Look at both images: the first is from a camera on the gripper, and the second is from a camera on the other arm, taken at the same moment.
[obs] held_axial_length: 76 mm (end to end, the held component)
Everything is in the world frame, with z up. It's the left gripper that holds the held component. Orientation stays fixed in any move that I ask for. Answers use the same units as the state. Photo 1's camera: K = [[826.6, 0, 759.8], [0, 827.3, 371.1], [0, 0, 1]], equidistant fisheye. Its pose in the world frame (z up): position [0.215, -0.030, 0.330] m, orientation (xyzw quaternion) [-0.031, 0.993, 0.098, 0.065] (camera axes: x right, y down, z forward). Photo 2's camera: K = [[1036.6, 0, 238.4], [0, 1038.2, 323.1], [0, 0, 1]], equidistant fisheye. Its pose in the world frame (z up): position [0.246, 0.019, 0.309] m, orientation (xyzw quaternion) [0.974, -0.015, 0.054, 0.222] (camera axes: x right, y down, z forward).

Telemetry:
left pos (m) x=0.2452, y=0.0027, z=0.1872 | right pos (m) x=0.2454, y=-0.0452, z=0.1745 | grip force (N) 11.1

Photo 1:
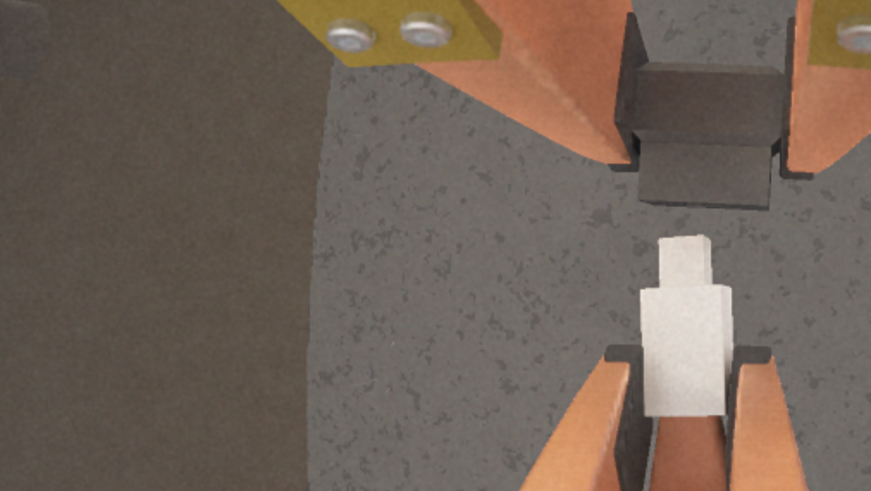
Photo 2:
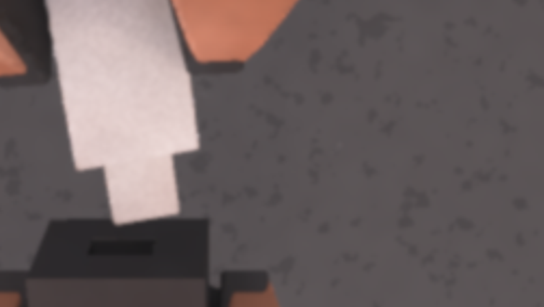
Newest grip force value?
11.1 N
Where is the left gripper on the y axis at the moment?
0.0027 m
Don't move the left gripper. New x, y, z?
x=0.2452, y=0.0027, z=0.1872
